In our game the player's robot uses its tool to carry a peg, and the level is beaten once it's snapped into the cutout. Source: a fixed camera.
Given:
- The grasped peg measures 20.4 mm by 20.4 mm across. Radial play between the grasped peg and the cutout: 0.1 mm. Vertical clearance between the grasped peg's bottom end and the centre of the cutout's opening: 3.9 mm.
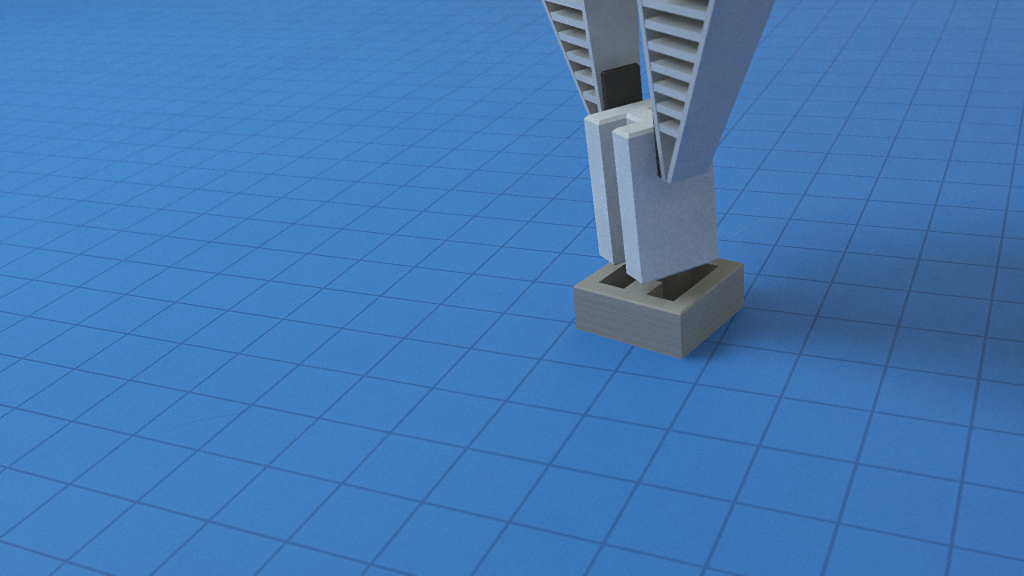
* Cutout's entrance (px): x=658, y=274
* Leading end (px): x=658, y=259
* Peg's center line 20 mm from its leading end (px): x=651, y=180
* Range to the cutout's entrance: 25.7 cm
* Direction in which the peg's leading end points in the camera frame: [0.14, 0.89, 0.43]
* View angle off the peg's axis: 65°
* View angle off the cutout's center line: 64°

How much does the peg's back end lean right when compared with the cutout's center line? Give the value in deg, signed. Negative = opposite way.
-3

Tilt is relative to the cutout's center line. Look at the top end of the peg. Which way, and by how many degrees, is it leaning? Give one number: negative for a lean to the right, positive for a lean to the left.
+3°

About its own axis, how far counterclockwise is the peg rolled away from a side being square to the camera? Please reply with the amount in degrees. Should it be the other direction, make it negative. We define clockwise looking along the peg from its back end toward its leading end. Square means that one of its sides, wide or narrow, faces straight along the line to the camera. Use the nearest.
29

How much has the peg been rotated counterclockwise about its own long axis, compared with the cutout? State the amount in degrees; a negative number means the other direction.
-27

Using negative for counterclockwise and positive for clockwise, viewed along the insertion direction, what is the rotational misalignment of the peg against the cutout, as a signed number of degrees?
+27°

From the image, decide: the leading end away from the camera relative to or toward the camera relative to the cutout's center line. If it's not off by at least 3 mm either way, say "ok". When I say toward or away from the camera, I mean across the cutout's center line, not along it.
ok
